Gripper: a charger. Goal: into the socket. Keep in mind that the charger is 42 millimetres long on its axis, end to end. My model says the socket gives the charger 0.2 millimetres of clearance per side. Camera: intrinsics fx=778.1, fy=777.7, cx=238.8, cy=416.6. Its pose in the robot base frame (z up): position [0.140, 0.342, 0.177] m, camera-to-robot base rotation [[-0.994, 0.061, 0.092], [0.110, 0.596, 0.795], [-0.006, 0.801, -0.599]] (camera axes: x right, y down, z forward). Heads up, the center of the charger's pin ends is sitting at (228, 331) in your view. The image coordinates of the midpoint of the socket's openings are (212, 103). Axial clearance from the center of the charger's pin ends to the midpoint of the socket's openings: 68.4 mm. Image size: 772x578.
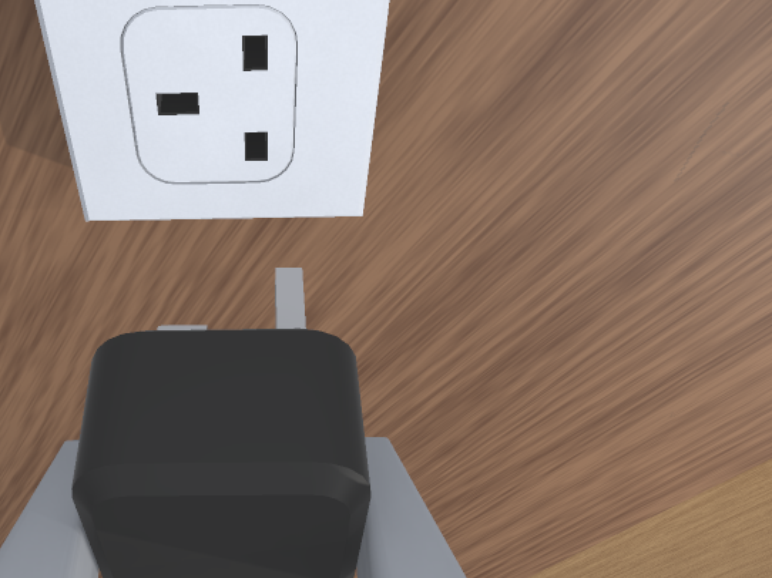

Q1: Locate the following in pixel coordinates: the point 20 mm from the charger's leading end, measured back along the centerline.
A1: (227, 429)
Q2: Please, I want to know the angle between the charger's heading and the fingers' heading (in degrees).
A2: 0°
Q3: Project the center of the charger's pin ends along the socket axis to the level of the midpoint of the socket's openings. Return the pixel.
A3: (233, 100)
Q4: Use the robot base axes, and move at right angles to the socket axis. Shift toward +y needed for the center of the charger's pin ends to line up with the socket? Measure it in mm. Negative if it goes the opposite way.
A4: 0
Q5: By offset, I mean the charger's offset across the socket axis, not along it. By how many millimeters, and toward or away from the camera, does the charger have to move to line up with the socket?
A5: 1 mm away from the camera.
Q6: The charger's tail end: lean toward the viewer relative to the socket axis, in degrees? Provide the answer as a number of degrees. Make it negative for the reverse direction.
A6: 0
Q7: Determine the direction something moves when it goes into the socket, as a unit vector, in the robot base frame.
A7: [0.00, 0.00, -1.00]
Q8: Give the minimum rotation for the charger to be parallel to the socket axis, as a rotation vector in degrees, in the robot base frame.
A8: [0, 0, 0]
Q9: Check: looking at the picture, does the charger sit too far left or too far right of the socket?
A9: Too far right
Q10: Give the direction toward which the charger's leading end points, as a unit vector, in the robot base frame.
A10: [0.00, 0.00, -1.00]
